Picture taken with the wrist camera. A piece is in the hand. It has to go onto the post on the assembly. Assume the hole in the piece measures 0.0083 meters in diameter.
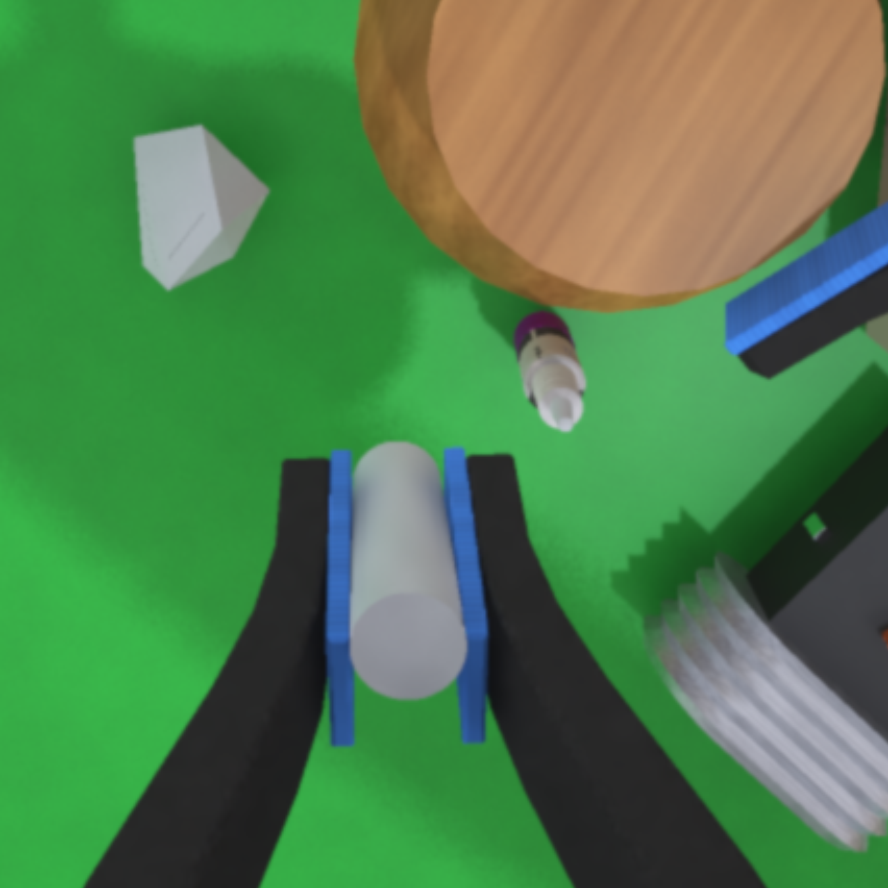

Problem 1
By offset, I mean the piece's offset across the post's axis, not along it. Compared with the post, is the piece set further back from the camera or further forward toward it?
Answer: Further forward
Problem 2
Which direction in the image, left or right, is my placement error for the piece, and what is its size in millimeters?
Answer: Left, 24 mm
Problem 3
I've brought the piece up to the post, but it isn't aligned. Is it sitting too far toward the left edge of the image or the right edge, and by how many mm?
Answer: The left edge, 24 mm
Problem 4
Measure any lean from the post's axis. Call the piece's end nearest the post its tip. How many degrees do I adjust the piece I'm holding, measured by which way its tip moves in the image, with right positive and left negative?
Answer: 3°
